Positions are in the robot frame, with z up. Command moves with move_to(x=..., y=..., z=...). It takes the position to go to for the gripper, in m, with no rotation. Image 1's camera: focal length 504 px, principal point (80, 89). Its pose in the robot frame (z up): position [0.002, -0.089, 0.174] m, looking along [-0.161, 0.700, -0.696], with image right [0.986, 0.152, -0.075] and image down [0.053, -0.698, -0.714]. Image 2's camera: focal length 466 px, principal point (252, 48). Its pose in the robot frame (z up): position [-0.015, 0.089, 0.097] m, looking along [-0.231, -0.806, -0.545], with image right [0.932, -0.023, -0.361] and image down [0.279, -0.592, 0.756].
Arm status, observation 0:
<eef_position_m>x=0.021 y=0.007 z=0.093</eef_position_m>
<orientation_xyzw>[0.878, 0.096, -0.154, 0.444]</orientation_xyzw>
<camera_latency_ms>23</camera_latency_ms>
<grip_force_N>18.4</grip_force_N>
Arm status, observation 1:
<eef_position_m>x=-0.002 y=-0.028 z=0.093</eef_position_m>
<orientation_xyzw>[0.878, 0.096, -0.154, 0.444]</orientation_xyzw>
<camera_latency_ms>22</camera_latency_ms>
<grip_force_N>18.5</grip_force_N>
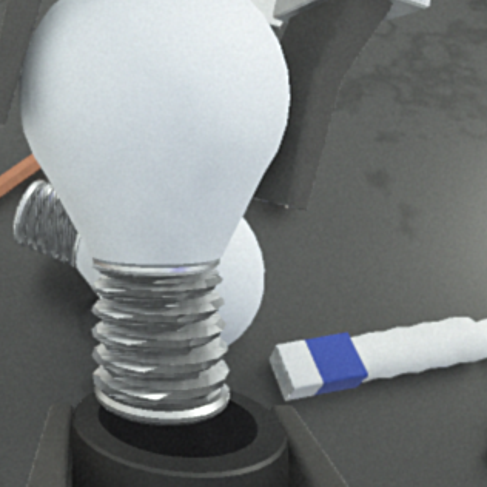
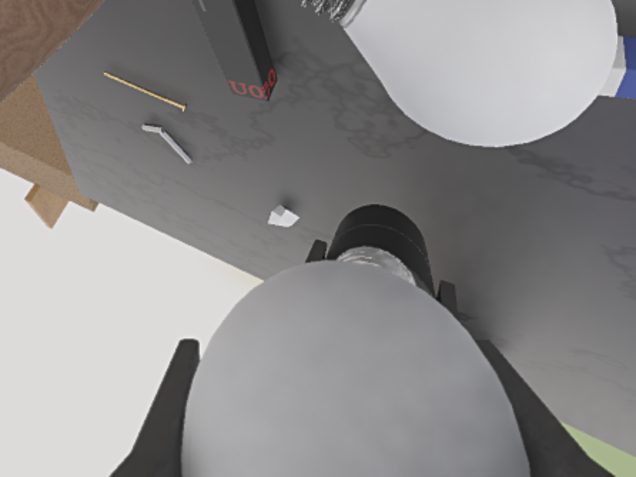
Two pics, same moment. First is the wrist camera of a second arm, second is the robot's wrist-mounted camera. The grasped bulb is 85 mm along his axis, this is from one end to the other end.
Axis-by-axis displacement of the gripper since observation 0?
x=-0.023 y=-0.035 z=0.000
